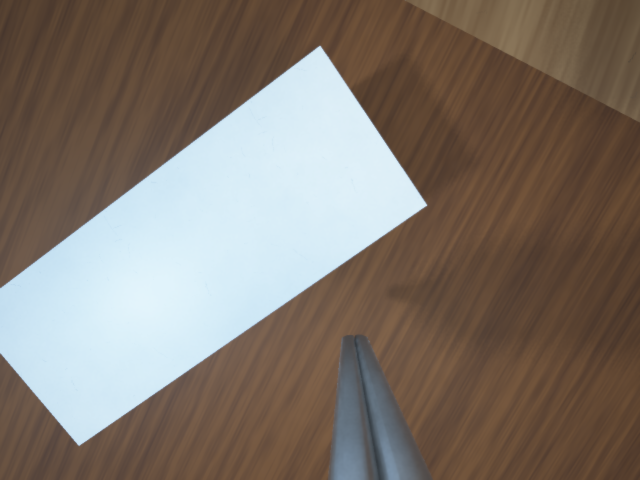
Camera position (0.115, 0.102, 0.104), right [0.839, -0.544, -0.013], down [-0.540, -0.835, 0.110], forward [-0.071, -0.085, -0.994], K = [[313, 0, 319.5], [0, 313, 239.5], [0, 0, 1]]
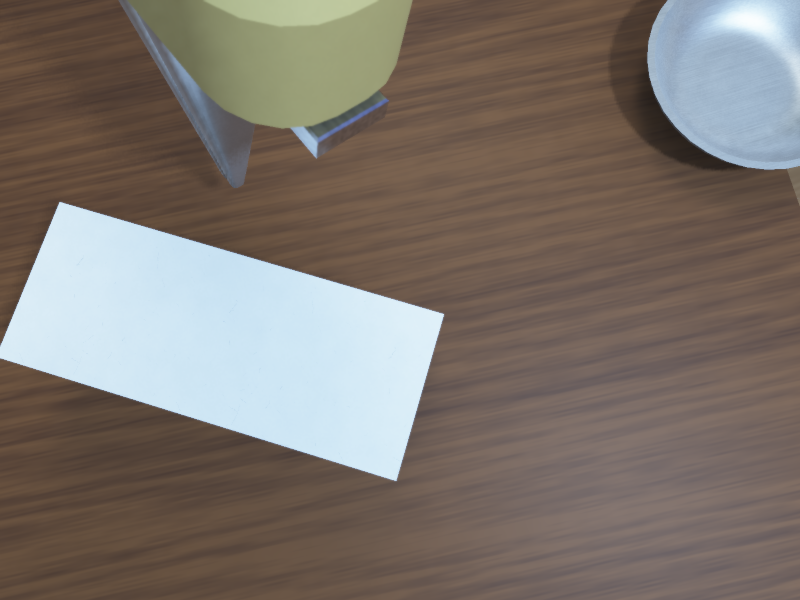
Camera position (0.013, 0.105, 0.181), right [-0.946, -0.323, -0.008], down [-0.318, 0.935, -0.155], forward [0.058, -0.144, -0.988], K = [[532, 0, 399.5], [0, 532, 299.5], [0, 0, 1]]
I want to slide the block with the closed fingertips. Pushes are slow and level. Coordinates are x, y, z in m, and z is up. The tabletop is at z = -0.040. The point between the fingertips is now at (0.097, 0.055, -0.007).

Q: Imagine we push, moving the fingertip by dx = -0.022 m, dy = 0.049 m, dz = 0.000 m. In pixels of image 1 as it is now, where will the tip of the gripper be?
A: (230, 260)

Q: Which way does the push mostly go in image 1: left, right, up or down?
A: left

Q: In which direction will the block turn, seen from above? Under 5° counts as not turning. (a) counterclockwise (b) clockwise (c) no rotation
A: c

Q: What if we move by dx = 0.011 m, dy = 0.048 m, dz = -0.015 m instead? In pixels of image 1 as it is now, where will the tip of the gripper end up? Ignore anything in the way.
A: (310, 212)

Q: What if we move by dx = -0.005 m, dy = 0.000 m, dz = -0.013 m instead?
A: (340, 331)
